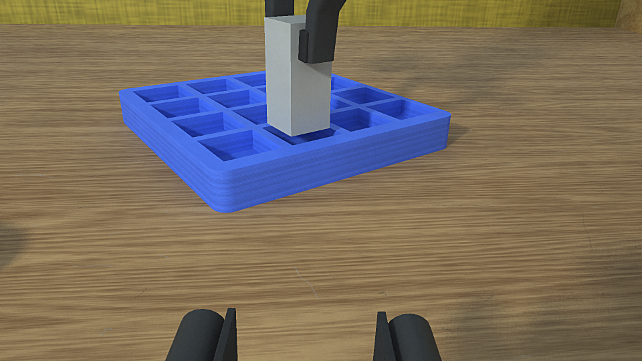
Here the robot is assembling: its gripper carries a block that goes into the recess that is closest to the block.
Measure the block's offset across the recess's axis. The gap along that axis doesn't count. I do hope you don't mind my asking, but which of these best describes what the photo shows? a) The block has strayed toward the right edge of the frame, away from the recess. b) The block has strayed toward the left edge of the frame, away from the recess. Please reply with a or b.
b
